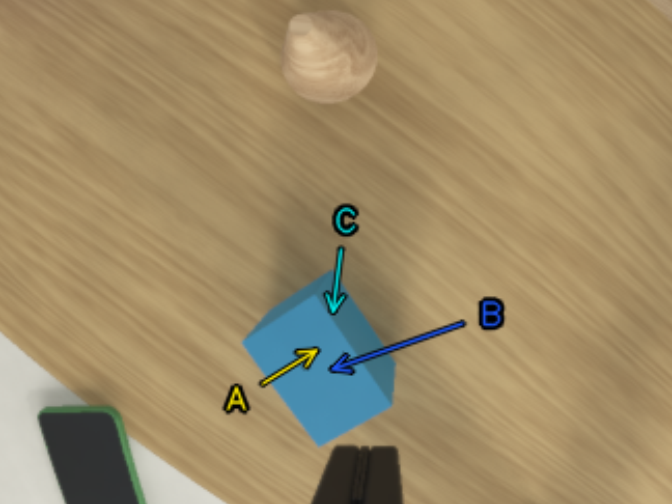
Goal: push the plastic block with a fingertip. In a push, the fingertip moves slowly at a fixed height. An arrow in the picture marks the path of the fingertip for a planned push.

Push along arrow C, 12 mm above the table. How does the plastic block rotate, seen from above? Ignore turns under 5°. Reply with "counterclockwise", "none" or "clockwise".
counterclockwise
